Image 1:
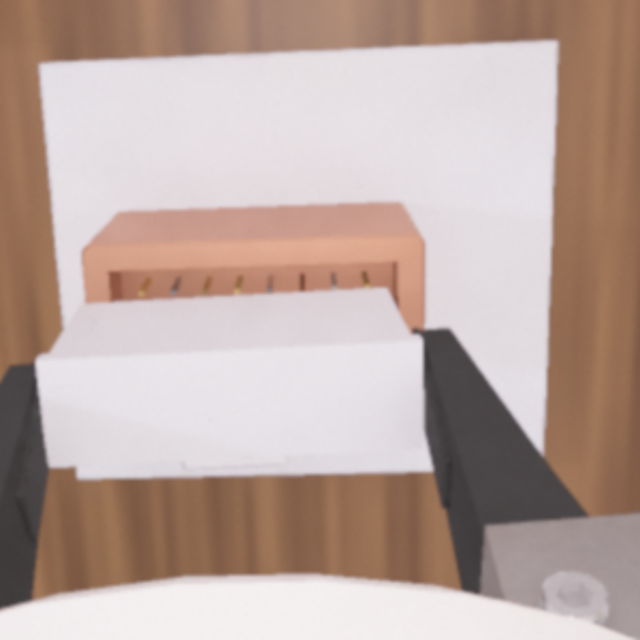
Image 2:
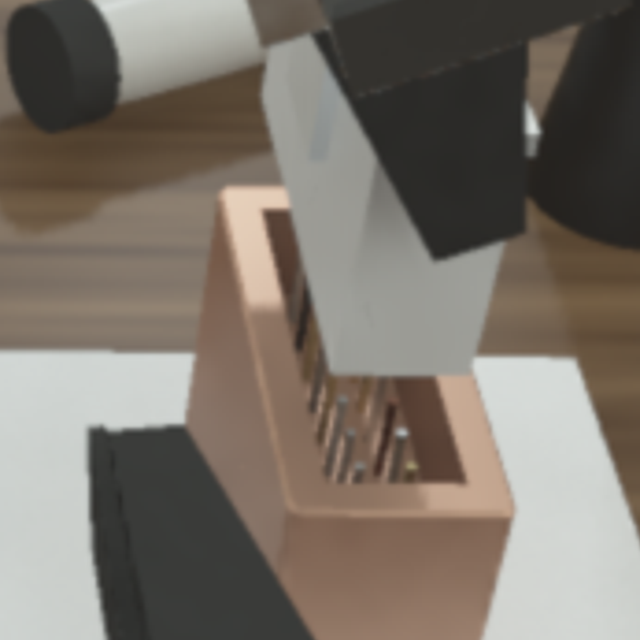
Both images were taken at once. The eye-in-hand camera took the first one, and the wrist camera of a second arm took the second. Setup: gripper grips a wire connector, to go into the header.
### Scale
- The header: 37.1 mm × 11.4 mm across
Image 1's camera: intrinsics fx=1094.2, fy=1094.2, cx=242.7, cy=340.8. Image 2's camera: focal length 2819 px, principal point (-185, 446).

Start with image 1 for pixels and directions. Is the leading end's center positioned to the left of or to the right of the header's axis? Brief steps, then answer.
Leading end at (235, 339), header at (253, 309)
Gap along the axis ≈ 9.7 mm
Pushed straight in, it lands at (239, 318)
Its miss has a component of 12.2 px to the left
Scale that way ≈ 7.74 px/mm
Offset = 12.2 / 7.74 = 1.6 mm
Answer: left
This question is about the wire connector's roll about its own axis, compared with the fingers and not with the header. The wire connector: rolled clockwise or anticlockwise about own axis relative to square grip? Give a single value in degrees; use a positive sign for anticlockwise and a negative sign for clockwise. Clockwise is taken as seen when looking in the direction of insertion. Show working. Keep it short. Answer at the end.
Across its leading end, its midline runs from (84, 347) to (387, 331)
Square in the fingers, that would run from (85, 352) to (386, 326)
So it's rolled about 2° clockwise
Answer: -2
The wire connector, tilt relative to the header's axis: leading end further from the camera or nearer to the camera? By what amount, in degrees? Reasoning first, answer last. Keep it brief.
If it were straight, the wire connector would be seen about 17° from end-on
It's seen about 16° from end-on
Its rear end leans 17 - 16 = 1° nearer to the camera, so its leading end points further from the camera
Answer: 1° further
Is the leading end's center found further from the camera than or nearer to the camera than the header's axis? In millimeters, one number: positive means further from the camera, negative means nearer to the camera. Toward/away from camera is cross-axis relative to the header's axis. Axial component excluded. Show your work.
Image 1: leading end at (235, 339), header at (253, 309)
Image 2: leading end at (359, 230), header at (358, 338)
Let g be the gap along the axis, d the offset away from image 1's camera, and s the offset to the right in image 1
s ≈ -1.6 mm
In image 1 it looks 3.9 mm out along the axis: 0.26 g + 0.97 d + 0.02 s = 3.9
In image 2 it looks 8.7 mm out along the axis: 0.8 g - 0.04 d - 0.6 s = 8.7
Solving: g = 9.7 mm, d = 1.4 mm
Answer: +1.4
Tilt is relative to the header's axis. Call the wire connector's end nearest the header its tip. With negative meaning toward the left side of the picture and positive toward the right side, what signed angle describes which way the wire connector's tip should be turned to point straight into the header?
+2°
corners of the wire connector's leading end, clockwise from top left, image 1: (80, 303), (386, 287), (388, 374), (89, 389)
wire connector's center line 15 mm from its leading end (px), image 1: (233, 377)
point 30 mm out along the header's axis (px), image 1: (242, 383)
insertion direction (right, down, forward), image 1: [0.05, -0.28, 0.96]
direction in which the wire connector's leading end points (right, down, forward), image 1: [0.01, -0.28, 0.96]
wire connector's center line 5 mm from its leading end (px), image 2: (369, 181)
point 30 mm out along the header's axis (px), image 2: (419, 31)
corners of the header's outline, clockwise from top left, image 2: (260, 207), (386, 209), (468, 484), (325, 483)
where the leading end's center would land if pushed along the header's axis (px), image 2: (341, 324)
